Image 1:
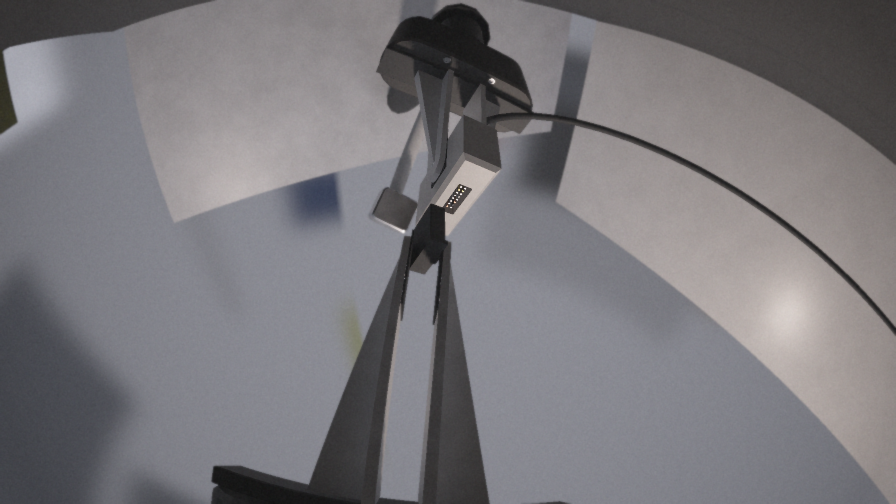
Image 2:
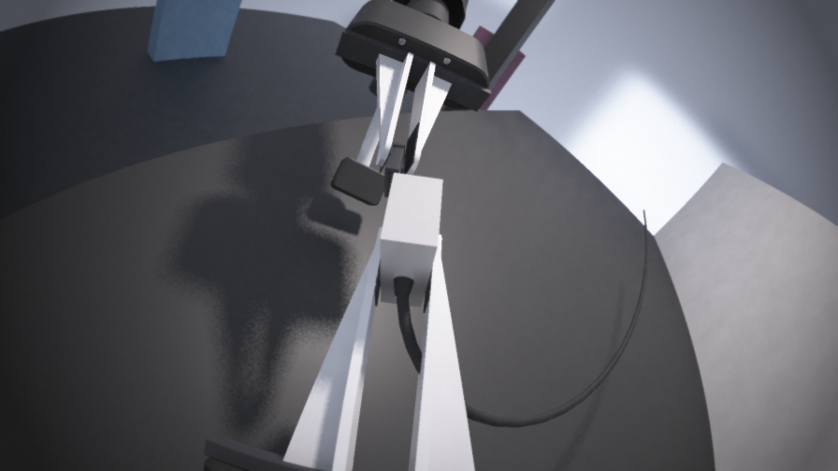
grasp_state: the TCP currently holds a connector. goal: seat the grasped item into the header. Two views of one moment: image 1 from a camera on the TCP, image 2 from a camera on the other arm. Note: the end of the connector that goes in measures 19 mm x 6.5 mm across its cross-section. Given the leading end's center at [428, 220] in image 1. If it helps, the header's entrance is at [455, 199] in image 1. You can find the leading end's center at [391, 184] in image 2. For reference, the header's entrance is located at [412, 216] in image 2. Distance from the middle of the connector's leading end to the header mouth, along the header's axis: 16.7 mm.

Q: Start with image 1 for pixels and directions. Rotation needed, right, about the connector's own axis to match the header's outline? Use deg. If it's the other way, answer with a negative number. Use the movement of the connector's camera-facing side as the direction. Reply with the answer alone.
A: -1
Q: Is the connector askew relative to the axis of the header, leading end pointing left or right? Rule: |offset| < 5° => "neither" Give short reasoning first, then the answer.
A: Leading end at [428, 220]
10 mm back along its center line: [427, 238]
If it were straight, that would be at [426, 239]
The difference has a component of 1.3 px right
At about 2.52 px/mm, that's 1.3 / 2.52 = 0.5 mm
Its back end leans asin(0.5 / 10) = 3° that way, so its leading end points left
=> neither
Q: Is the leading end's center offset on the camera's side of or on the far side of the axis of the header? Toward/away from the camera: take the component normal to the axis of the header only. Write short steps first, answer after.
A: Image 1: leading end at [428, 220], header at [455, 199]
Image 2: leading end at [391, 184], header at [412, 216]
Let g be the gap along the axis, d the offset away from image 1's camera, and s the offset to the right in image 1
s ≈ -11.6 mm
In image 1 it looks 8.7 mm out along the axis: 0.71 g + 0.7 d + 0.04 s = 8.7
In image 2 it looks -12.2 mm across the axis (right is positive): 0.4 d + 0.92 s = -12.2
Solving: g = 16.7 mm, d = -3.8 mm
=> camera's side
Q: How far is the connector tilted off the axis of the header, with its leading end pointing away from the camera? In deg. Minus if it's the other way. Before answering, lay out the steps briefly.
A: If it were straight, the connector would be seen about 49° from end-on
It's seen about 46° from end-on
Its back end leans 49 - 46 = 3° towards the camera, so its leading end points away from the camera
=> 3
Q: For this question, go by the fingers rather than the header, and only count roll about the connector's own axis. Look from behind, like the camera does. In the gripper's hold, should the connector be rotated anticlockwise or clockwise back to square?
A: It should be rotated anticlockwise by 20 degrees.
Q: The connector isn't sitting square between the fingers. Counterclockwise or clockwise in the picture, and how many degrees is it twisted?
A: Clockwise, 20°
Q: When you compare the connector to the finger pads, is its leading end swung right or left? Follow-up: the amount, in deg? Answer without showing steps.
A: 5° left
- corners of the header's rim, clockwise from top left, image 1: [459, 183], [472, 188], [453, 214], [440, 210]
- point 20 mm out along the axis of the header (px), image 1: [455, 233]
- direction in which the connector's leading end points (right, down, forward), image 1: [-0.03, -0.78, 0.62]
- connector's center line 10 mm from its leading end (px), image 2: [394, 171]
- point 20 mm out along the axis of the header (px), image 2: [417, 184]
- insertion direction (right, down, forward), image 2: [-0.09, 0.82, -0.56]
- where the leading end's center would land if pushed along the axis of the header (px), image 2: [385, 211]
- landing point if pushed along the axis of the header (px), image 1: [430, 192]
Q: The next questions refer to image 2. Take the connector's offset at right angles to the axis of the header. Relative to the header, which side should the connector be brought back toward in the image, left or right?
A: Right
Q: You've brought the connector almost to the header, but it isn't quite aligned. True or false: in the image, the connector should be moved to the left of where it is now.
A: False
